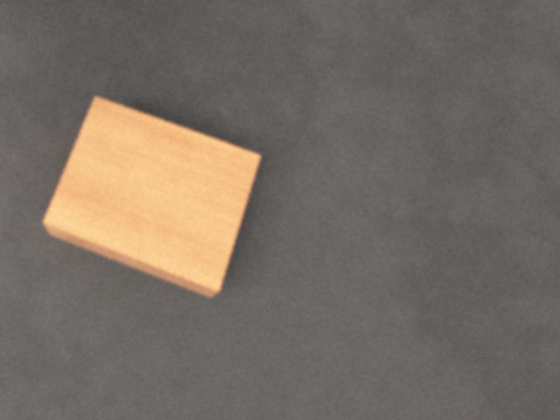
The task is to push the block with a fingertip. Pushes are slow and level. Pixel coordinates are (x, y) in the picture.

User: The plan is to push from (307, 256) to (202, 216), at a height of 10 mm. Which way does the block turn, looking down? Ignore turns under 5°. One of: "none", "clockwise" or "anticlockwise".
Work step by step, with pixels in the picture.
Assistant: In the picture, it goes mostly left.
The center of mass is at (152, 196).
The push's line passes through the center of mass.
Pushing left, through the center of mass, slides it with almost no turn.
Answer: none
